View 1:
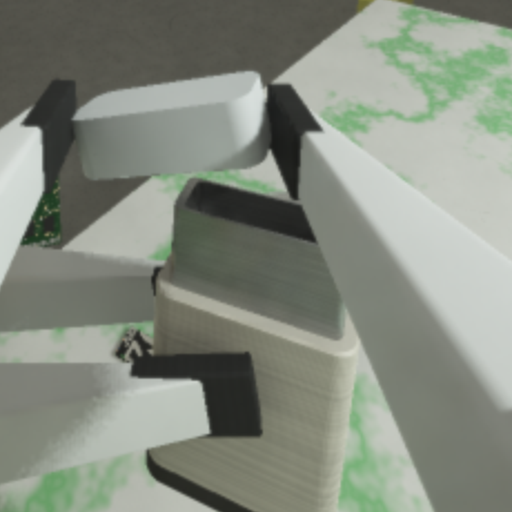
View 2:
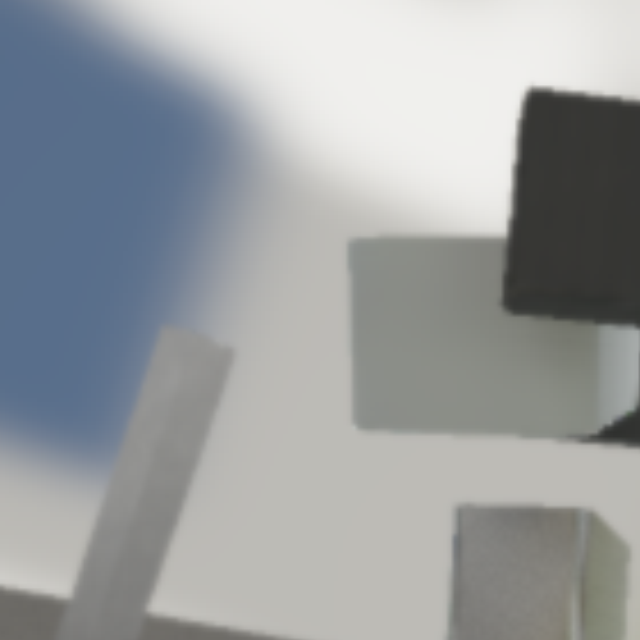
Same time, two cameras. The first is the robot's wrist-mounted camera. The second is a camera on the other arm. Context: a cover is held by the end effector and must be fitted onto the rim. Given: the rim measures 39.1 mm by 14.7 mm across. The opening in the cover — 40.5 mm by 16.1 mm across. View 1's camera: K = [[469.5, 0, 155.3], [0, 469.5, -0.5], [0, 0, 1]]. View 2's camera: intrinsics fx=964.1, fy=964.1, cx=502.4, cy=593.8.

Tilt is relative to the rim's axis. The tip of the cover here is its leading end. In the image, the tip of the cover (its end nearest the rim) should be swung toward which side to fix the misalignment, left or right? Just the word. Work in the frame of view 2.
left

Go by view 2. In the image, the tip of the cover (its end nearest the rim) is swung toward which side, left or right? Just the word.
right

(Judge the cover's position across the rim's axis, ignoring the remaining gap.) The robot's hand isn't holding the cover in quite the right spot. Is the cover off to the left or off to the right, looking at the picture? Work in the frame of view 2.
It's off to the left.

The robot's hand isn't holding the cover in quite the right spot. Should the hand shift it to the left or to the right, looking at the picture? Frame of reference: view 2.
It should shift it to the right.

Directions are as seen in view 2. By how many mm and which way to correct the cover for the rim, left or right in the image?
5 mm right

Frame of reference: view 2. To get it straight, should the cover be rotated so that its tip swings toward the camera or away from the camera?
Toward the camera

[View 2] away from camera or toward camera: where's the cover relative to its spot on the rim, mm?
toward camera, 21 mm

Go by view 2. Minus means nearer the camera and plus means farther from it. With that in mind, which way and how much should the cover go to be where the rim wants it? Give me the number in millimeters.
+21 mm
